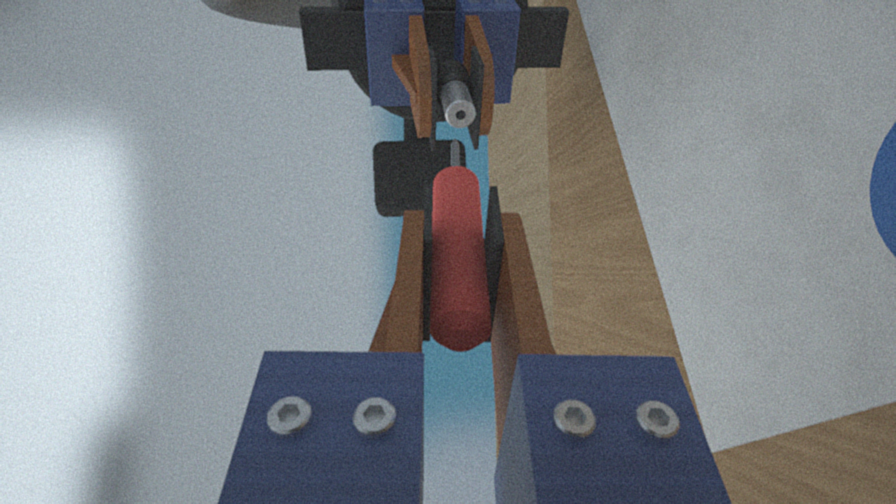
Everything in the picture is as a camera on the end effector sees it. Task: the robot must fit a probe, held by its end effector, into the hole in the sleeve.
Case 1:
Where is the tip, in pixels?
(454, 138)
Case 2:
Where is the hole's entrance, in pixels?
(460, 115)
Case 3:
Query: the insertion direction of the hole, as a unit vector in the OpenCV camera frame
[-0.11, -0.63, 0.77]
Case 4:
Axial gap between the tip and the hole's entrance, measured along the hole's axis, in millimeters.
10.8 mm
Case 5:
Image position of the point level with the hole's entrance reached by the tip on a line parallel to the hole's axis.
(449, 117)
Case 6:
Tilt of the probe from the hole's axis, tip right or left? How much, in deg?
6 deg right
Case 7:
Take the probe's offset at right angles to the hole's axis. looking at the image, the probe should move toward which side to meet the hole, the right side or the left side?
the right side
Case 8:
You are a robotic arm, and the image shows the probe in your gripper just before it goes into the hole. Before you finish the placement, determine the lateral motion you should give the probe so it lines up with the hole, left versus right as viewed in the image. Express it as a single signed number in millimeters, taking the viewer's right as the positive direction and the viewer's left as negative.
+2.8 mm
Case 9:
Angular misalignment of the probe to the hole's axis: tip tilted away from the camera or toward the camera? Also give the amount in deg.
1 deg toward
